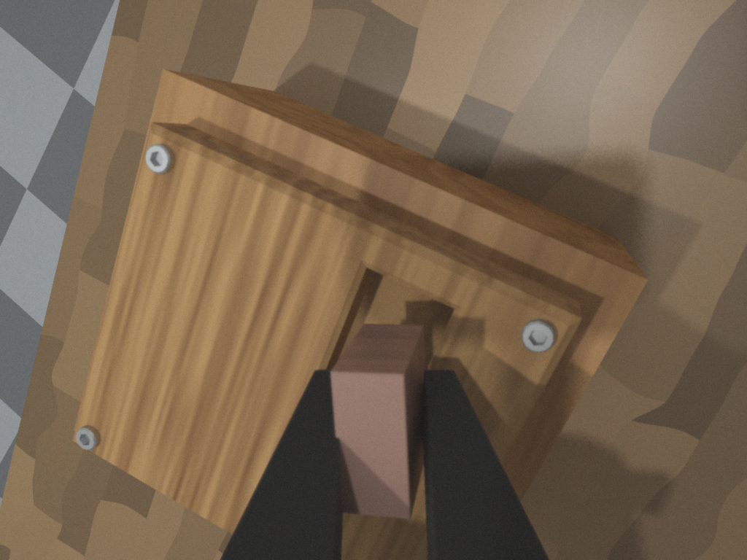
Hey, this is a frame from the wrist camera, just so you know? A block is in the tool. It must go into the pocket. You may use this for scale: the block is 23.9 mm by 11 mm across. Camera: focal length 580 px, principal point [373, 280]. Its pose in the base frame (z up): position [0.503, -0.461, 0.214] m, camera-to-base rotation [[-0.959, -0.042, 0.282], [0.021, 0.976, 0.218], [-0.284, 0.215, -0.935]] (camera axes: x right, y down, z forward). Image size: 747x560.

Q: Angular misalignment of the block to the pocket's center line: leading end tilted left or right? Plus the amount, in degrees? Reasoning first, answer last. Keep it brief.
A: Leading end at [396, 385]
20 mm back along its center line: [373, 440]
If it were straight, that would be at [364, 435]
The difference has a component of 9.5 px right
At about 6.33 px/mm, that's 9.5 / 6.33 = 1.5 mm
Its rear end leans asin(1.5 / 20) = 4° that way, so its leading end points left
Final answer: left, 4°

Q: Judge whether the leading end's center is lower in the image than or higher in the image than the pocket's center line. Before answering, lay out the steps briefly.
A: Leading end at [396, 385], pocket at [378, 360]
Gap along the axis ≈ 3.3 mm
Pushed straight in, it lands at [400, 378]
Its miss has a component of 15.9 px toward the bottom of the picture
Scale that way ≈ 4.93 px/mm
Offset = 15.9 / 4.93 = 3.2 mm
Final answer: lower

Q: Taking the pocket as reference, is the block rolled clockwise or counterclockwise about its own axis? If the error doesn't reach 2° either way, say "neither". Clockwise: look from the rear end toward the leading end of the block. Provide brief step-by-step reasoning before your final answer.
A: Across its leading end, its midline runs from [367, 384] to [426, 386]
Matched to the pocket, that would run from [369, 372] to [423, 397]
So it's rolled about 25° counterclockwise
Final answer: counterclockwise

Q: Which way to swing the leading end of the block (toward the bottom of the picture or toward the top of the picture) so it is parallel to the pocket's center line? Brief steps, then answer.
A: Leading end at [396, 385]
20 mm back along its center line: [373, 440]
If it were straight, that would be at [364, 435]
The difference has a component of 4.1 px toward the bottom of the picture
At about 5.98 px/mm, that's 4.1 / 5.98 = 0.7 mm
Its rear end leans asin(0.7 / 20) = 2° that way, so its leading end points toward the top of the picture
Final answer: down

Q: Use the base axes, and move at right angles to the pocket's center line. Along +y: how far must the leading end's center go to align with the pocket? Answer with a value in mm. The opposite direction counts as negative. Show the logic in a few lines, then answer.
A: Move right ≈ -4.5 mm, along [-1.00, 0.02, 0.00]
Move toward the bottom of the picture ≈ -3.2 mm, along [0.02, 1.00, 0.00]
y: -4.5 × 0.02 + -3.2 × 1.0 = -3.3 mm
Final answer: -3.3

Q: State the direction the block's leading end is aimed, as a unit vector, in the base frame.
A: [0.07, -0.04, -1.00]

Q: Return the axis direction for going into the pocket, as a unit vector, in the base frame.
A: [0.00, 0.00, -1.00]

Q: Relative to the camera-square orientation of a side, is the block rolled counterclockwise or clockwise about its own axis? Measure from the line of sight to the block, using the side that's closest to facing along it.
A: counterclockwise

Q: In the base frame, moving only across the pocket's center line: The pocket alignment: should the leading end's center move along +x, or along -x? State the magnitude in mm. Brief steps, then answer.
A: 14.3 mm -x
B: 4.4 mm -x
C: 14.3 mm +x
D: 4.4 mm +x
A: Move right ≈ -4.5 mm, along [-1.00, 0.02, 0.00]
Move toward the bottom of the picture ≈ -3.2 mm, along [0.02, 1.00, 0.00]
x: -4.5 × -1.0 + -3.2 × 0.02 = 4.4 mm
Final answer: D

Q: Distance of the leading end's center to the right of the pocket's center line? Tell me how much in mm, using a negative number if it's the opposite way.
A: 4.5

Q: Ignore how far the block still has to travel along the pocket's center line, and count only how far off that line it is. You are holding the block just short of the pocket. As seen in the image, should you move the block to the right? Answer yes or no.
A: No

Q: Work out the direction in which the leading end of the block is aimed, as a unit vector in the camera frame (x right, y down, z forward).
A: [0.21, -0.25, 0.94]
